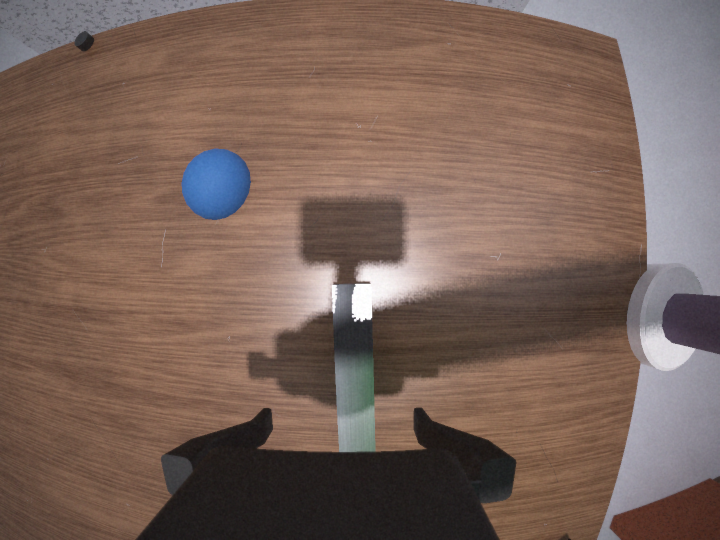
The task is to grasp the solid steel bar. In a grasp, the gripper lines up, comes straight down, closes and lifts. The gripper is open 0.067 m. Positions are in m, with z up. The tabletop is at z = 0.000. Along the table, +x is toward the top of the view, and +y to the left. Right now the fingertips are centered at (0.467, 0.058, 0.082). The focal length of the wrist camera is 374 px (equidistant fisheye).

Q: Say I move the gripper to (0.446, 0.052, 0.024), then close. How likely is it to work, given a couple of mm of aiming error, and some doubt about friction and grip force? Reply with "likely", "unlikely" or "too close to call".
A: unlikely

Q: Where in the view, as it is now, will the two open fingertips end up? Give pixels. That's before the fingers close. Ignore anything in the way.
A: (303, 415) and (409, 414)

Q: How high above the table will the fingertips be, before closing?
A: 0.024 m

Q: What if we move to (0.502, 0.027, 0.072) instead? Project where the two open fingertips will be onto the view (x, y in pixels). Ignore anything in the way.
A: (337, 347) and (475, 342)

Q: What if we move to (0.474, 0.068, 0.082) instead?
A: (251, 404) and (393, 406)

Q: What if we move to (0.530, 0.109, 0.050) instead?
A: (195, 285) and (311, 284)
